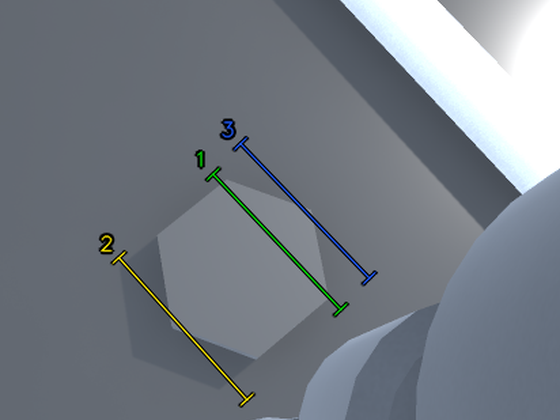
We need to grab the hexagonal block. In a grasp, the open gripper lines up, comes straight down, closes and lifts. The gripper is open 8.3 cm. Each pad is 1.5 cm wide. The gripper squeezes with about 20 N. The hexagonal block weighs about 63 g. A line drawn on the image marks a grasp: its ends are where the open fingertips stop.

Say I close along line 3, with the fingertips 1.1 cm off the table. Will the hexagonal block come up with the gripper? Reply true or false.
false
